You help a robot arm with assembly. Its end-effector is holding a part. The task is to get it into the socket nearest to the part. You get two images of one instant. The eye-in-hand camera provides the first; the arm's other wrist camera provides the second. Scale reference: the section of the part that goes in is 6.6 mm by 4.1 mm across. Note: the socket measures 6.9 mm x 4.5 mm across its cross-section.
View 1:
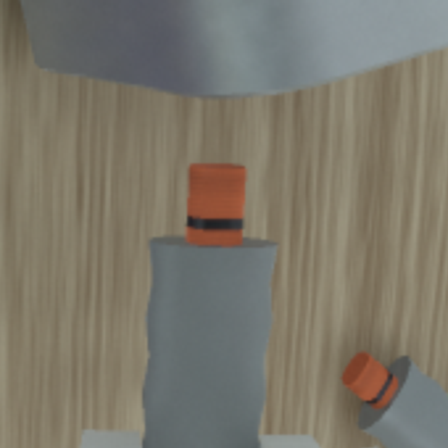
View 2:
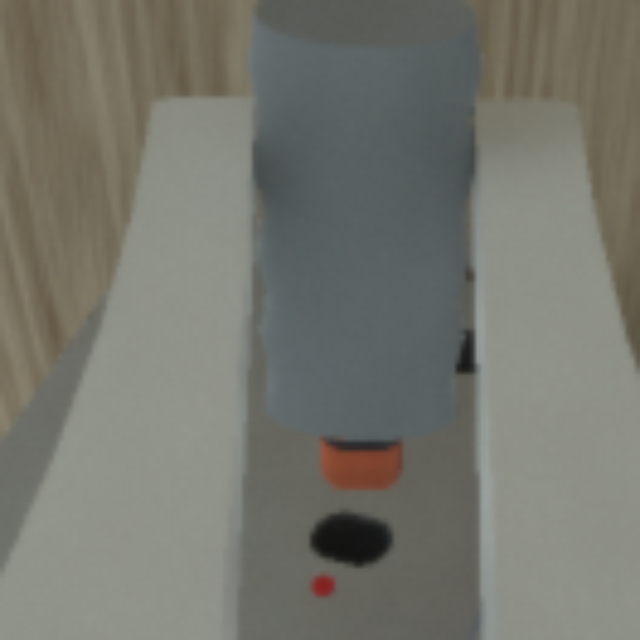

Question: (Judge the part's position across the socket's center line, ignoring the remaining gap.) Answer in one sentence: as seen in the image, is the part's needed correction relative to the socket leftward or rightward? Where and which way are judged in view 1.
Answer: Its needed correction is rightward.

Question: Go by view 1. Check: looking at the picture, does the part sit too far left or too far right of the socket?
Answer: Too far left

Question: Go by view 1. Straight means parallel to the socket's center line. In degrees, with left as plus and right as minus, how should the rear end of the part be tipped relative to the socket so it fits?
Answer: -13°

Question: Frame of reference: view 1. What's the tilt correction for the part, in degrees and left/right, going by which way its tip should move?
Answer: 13° left

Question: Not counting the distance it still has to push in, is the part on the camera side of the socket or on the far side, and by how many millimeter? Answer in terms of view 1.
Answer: On the camera side, 3.0 mm.

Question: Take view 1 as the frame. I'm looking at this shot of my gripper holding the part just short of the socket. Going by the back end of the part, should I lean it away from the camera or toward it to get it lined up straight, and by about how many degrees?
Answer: Away from the camera, 7°

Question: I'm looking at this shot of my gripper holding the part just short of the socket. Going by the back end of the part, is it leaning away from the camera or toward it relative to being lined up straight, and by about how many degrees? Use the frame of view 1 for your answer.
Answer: Toward the camera, 7°

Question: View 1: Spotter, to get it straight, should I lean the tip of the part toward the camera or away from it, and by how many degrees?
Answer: Toward the camera, 7°
